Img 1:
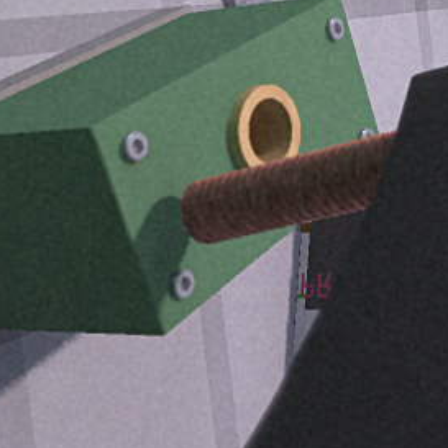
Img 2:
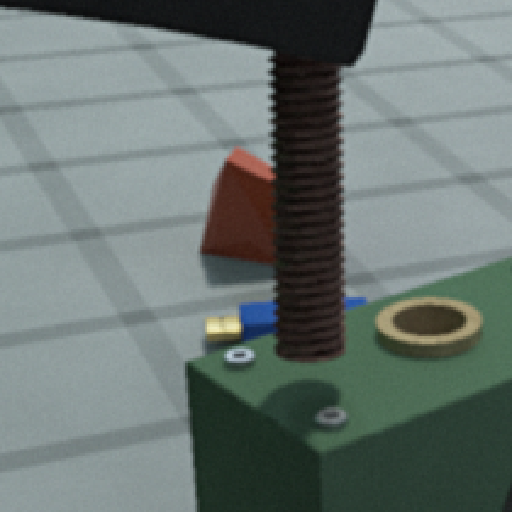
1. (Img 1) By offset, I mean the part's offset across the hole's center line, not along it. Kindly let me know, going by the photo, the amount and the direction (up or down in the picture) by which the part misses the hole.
Down, 12.2 mm

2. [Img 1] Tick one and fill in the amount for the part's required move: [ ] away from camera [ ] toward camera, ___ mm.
Away from camera, 19.5 mm

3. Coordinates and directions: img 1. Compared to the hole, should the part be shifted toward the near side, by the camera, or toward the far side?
Toward the far side, 19.5 mm.

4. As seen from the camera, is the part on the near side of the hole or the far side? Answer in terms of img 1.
near

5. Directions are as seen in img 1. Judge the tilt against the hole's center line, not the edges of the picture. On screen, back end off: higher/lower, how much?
Higher, 9°

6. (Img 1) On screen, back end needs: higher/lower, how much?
Lower, 9°

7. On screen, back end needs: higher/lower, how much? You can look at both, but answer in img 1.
Lower, 9°

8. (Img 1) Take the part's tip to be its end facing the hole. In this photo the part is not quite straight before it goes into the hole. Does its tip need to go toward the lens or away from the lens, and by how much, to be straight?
Away from the lens, 3°

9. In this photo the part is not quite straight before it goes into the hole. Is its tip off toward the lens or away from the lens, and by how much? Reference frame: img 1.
Toward the lens, 3°

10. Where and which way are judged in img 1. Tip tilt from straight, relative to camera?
3° toward the camera.
